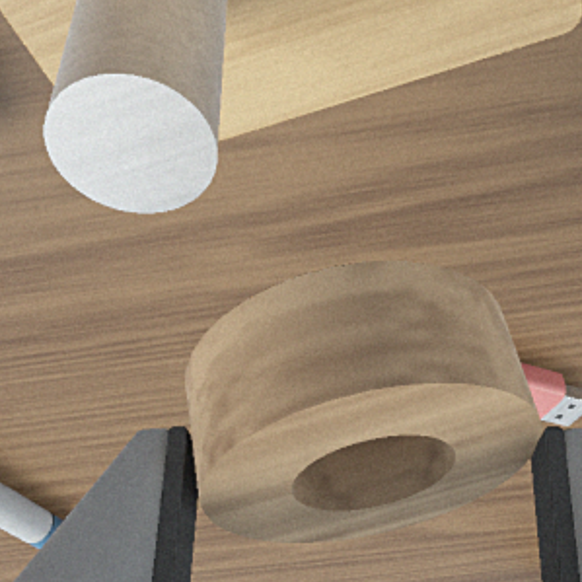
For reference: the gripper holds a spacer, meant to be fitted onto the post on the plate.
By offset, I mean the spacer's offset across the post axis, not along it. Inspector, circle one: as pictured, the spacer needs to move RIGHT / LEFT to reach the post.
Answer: Left
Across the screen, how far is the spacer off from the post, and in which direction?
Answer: 26.8 mm to the right
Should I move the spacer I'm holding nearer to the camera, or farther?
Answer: I should move it nearer.
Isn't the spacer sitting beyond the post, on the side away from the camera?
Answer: Yes
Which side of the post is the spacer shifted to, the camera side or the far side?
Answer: The far side, 19.8 mm.
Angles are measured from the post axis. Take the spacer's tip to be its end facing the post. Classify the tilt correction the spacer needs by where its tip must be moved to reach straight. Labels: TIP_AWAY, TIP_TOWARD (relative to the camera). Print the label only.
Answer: TIP_AWAY
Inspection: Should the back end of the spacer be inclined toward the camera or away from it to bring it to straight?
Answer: The back end should be inclined 4° toward the camera.
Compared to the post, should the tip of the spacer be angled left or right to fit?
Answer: Right.
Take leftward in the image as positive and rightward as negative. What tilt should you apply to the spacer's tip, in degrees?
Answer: -9°
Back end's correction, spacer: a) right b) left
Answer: b
